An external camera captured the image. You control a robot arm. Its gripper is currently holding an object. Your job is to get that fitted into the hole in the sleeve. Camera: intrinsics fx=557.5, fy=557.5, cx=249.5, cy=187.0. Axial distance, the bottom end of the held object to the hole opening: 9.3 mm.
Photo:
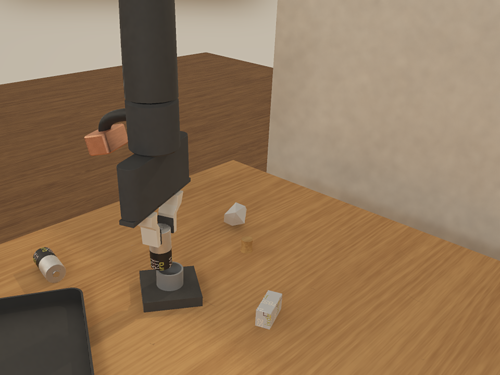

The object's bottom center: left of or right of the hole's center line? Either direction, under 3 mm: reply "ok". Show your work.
Bottom at (161, 264), hole at (169, 268)
Gap along the axis ≈ 9.3 mm
Pushed straight in, it lands at (161, 271)
Its miss has a component of 8.2 px left
Scale that way ≈ 0.83 px/mm
Offset = 8.2 / 0.83 = 9.9 mm
So: Left
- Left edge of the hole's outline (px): (158, 268)
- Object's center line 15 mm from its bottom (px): (160, 253)
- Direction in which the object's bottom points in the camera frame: [-0.02, 0.90, 0.43]
